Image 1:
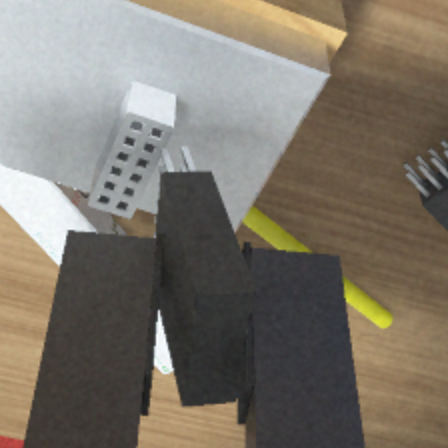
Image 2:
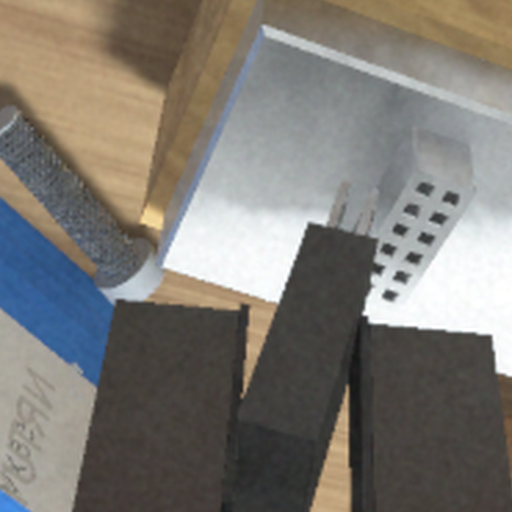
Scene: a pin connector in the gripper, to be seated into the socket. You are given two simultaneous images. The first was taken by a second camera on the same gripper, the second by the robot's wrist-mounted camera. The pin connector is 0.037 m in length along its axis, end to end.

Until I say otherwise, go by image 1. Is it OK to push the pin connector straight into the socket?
No. Tilt the pin connector's back end 13° left and 6° to the far side, pivoting on its tip. Turn it 16° clockwise, as seen from its back end. Move the pin connector 7.4 mm left and 2.2 mm to the near side. Then slide it straight in.
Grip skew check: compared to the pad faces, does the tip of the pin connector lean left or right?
left
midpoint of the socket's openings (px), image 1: (129, 168)
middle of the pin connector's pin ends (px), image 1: (170, 193)
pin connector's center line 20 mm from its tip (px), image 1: (193, 270)
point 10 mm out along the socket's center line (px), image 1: (123, 207)
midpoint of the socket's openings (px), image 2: (406, 245)
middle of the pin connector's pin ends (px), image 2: (351, 239)
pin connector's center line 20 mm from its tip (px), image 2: (310, 363)
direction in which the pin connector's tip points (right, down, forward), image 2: [0.27, -0.68, 0.68]
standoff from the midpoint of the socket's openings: 2.8 mm
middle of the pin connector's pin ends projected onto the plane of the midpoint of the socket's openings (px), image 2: (351, 225)
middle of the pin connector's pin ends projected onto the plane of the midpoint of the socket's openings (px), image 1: (170, 182)
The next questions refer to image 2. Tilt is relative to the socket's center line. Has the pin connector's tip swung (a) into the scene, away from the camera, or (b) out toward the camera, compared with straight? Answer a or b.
b
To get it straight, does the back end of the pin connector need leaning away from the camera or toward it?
Toward the camera
